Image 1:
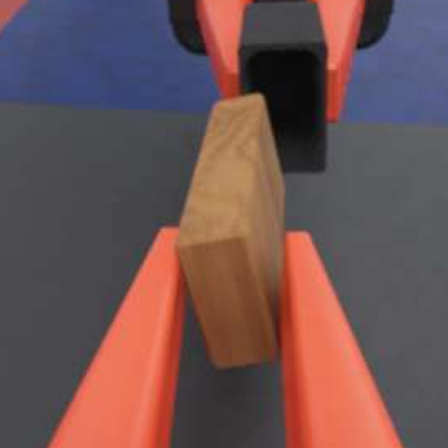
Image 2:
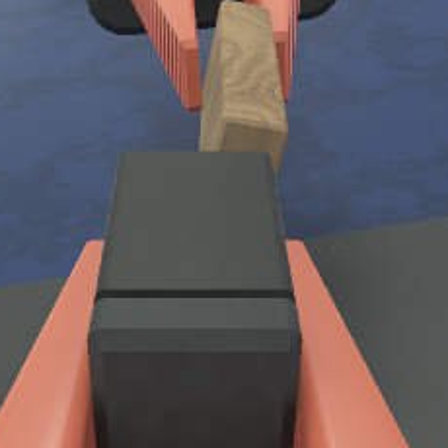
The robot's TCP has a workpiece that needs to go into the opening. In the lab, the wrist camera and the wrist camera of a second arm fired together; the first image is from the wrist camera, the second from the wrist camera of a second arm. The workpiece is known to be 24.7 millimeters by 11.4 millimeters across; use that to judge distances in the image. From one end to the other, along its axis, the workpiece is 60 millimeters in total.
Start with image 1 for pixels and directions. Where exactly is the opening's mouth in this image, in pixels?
(283, 111)

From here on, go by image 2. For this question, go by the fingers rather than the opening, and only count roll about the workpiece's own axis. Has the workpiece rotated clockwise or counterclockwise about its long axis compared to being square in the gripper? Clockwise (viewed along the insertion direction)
counterclockwise

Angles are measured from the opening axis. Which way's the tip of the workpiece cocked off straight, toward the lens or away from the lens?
Away

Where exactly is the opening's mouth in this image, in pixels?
(194, 254)

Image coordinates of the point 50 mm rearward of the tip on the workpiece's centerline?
(235, 70)

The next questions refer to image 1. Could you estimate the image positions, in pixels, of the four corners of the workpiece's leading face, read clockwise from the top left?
(215, 104), (260, 95), (281, 188), (240, 196)

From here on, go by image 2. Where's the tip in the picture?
(240, 185)

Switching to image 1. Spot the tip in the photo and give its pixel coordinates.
(249, 147)

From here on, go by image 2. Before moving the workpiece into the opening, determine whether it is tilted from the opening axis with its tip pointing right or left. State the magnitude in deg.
left, 1.5 degrees

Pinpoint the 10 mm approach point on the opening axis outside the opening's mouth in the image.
(194, 220)

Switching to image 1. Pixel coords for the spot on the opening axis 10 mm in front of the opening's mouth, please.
(284, 127)

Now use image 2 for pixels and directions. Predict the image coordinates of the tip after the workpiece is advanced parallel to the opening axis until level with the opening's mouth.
(247, 253)

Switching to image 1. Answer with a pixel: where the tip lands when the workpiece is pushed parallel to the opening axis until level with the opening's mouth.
(252, 112)

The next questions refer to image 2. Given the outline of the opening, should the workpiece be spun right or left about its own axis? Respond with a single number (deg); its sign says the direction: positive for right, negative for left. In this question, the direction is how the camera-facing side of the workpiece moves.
-10.9

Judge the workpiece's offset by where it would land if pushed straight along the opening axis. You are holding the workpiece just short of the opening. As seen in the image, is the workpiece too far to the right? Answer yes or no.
Yes

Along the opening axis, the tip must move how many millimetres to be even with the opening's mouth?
21 mm

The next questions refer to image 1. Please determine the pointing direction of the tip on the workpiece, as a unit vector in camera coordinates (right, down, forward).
[0.07, -0.48, 0.87]
